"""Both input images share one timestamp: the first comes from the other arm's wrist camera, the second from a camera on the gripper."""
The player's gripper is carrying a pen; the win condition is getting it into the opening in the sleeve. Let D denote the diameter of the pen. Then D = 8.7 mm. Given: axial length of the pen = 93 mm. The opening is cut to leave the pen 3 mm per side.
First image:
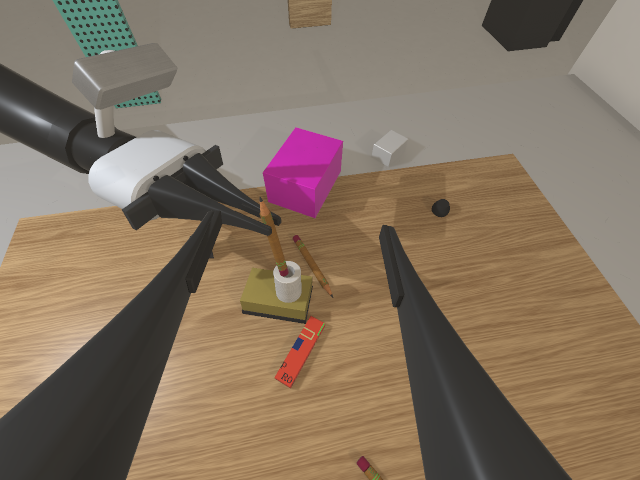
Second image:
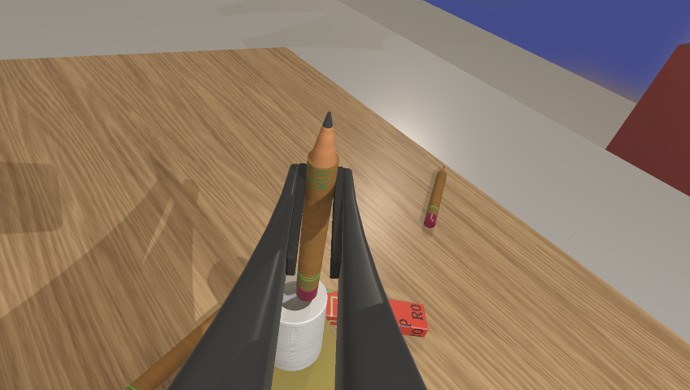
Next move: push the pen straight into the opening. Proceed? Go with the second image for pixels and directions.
No. Swing the pen's rear end 9 deg further from the camera, pivoting on its leading end. Shift the pen 5 mm to the left. Then push it straight in.

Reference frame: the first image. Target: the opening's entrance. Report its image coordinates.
[287, 271]

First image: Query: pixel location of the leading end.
[284, 273]

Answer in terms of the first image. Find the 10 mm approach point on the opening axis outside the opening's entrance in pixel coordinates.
[286, 265]

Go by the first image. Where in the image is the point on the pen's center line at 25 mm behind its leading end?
[278, 256]

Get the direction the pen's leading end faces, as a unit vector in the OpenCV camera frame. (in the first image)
[0.12, 0.69, 0.71]

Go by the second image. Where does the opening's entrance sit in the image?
[294, 295]

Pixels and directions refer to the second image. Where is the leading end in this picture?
[306, 292]

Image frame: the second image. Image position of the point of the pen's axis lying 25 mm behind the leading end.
[310, 259]

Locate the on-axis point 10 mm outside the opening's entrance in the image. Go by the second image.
[295, 279]

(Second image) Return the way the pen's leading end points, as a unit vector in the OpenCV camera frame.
[-0.13, 0.65, 0.75]

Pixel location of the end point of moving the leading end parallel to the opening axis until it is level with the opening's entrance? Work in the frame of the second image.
[306, 296]

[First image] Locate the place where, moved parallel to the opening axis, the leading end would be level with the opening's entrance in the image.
[284, 274]

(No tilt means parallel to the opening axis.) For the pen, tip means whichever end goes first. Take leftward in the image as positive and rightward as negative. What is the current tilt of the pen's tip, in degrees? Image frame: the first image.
-8°

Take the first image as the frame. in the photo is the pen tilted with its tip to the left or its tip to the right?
right

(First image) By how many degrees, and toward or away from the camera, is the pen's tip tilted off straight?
4 degrees, toward the camera.

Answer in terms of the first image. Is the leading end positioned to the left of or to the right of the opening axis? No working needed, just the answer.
left

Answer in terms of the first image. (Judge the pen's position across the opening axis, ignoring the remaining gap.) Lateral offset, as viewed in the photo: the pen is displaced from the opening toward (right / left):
Left
